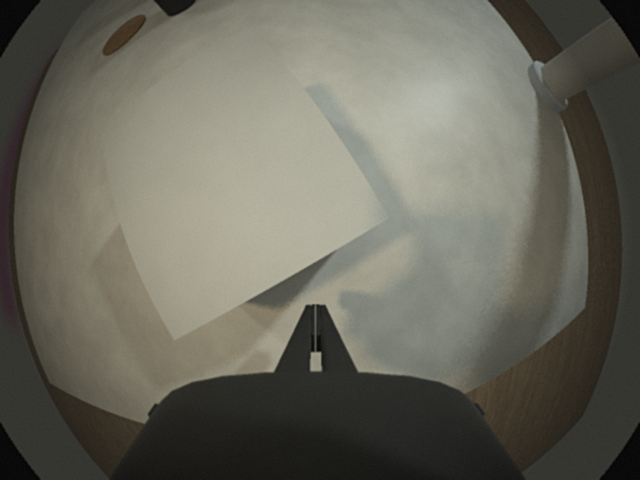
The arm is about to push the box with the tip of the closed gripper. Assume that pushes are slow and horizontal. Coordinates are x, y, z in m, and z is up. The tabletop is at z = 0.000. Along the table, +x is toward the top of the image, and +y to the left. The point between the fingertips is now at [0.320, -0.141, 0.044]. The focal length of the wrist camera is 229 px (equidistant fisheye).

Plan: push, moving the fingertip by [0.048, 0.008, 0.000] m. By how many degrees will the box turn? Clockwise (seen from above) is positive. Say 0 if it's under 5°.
-9

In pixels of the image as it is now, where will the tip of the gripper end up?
[301, 230]

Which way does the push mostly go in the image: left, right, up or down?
up

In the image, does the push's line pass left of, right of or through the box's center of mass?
Right of it
